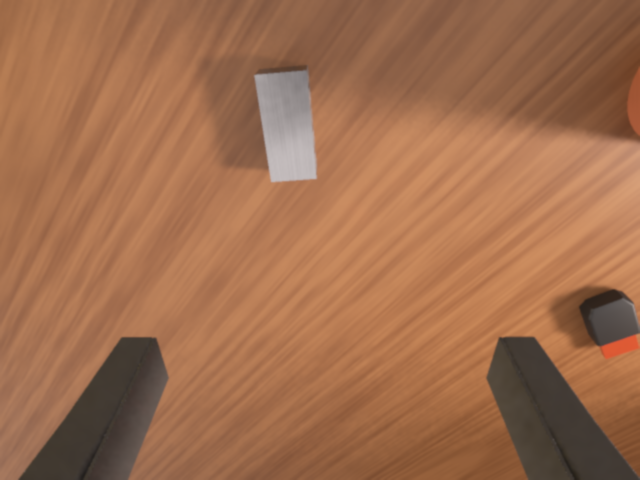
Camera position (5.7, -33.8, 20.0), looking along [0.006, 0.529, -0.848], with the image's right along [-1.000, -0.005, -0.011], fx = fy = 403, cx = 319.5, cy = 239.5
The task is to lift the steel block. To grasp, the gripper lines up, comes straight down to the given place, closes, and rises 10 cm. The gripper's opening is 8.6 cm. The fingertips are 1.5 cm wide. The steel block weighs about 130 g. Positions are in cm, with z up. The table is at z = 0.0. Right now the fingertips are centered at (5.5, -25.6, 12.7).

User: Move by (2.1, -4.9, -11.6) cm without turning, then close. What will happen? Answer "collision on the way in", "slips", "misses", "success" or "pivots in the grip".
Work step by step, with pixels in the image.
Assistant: Open fingertips: (182, 76) and (376, 74)
Their height above the table: 1.1 cm
Way in: clear.
The fingers overlap it by 0.4 cm from their tips.
Width at the pads: 2.2 cm
Once gripped, the pads press on it head-on.
Weight: about 130 g
Center of mass: (288, 125), 2.1 cm horizontally from the middle of where it's gripped
The pads can hold that.
Answer: success

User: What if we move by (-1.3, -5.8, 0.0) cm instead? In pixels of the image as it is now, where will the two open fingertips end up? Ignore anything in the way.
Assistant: (171, 145) and (635, 142)

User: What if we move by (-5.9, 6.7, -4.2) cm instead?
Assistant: (361, 391) and (559, 391)

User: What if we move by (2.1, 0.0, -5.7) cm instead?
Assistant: (158, 241) and (382, 240)
